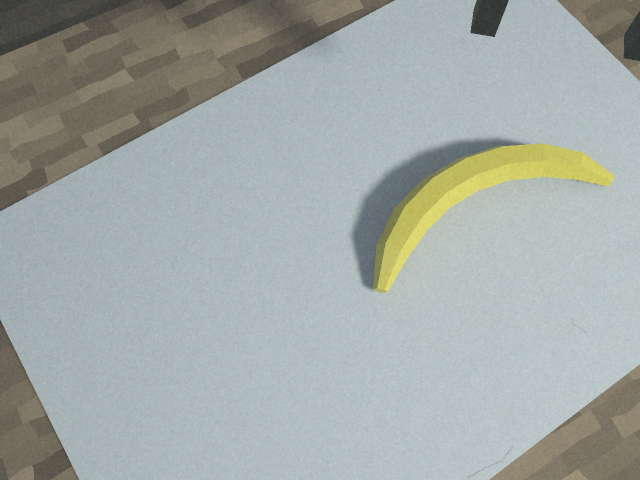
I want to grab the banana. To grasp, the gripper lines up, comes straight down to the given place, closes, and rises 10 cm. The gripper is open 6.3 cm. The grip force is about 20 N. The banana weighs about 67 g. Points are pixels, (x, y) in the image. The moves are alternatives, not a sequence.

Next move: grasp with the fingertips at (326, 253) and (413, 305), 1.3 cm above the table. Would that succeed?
No

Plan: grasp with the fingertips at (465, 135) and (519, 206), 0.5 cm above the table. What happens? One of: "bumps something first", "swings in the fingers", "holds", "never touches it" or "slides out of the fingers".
holds
